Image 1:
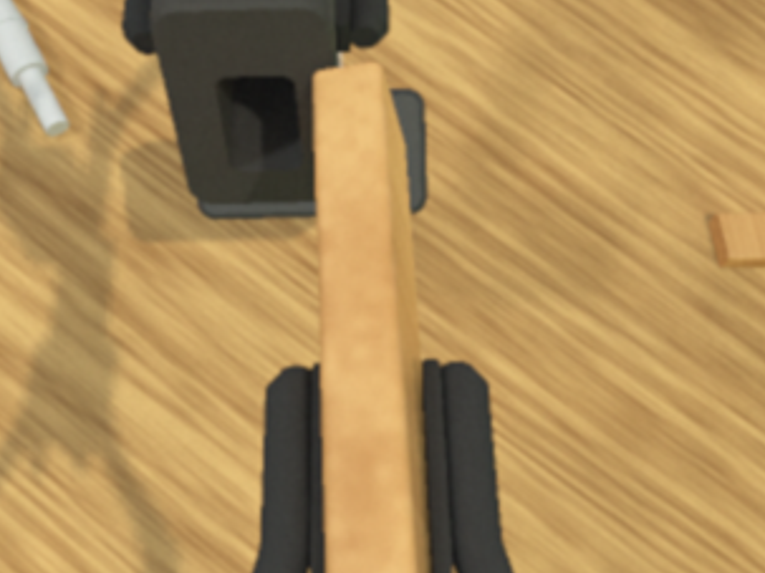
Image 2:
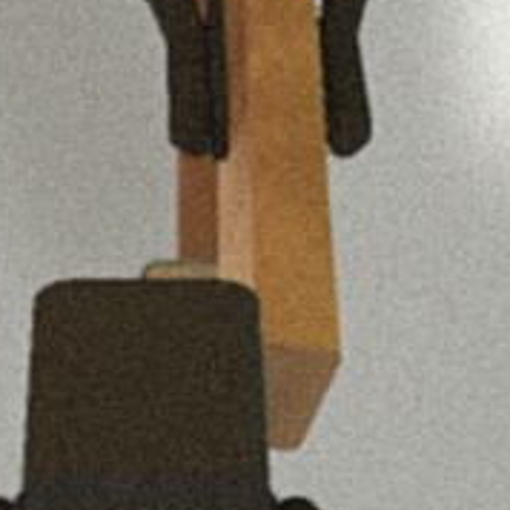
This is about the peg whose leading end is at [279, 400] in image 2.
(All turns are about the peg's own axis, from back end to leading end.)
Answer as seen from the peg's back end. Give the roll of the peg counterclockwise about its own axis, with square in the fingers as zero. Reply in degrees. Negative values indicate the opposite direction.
10
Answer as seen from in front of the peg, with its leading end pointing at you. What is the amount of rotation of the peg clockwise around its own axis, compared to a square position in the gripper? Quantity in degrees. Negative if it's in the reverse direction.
10
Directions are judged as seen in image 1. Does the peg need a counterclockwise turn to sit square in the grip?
No
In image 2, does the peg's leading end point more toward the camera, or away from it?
Toward
